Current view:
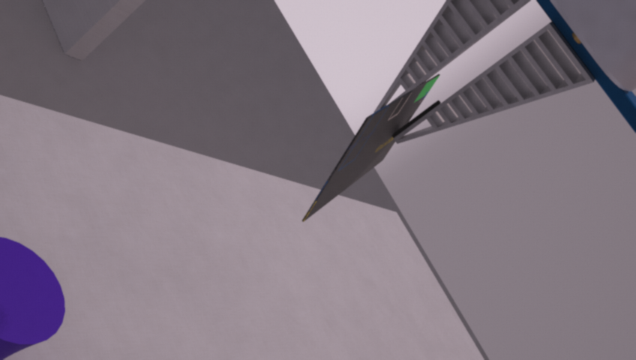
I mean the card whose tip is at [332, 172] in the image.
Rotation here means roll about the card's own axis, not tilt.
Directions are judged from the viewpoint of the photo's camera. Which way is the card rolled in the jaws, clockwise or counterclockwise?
Counterclockwise
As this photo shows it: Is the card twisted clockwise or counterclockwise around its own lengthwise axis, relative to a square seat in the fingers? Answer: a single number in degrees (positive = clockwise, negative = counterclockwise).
-18
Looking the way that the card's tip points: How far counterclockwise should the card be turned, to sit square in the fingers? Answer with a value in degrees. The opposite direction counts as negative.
18
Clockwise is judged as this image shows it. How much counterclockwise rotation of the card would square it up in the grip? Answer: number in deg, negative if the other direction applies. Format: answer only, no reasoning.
-18
